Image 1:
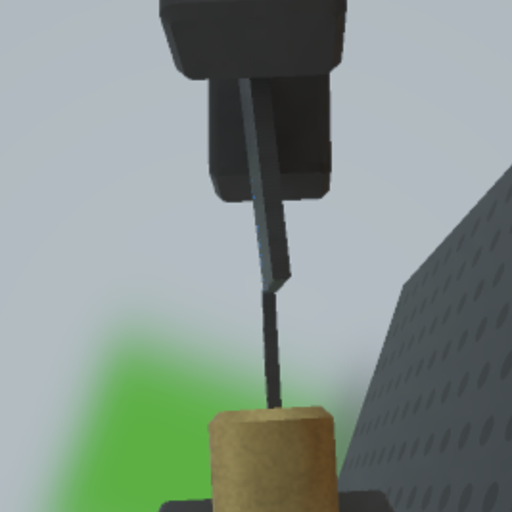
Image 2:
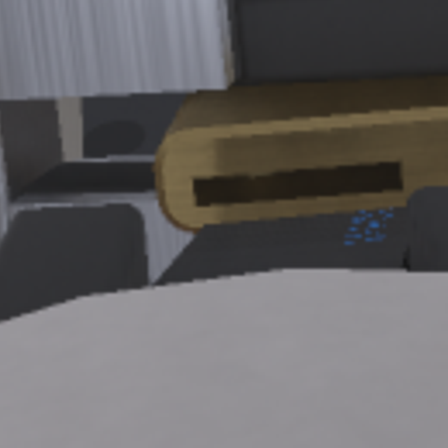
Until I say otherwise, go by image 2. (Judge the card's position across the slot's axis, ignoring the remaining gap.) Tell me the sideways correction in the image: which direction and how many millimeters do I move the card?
Left, 2.0 mm

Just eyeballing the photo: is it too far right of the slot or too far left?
It's too far right.

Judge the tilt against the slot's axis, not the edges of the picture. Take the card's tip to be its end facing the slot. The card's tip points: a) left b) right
b

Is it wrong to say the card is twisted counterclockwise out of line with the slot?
No

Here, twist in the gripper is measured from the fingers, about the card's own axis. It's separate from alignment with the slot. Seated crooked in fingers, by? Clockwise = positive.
-4°

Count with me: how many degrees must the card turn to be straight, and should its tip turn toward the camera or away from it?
2 degrees, toward the camera.

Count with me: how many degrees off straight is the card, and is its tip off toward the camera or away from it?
2 degrees, away from the camera.
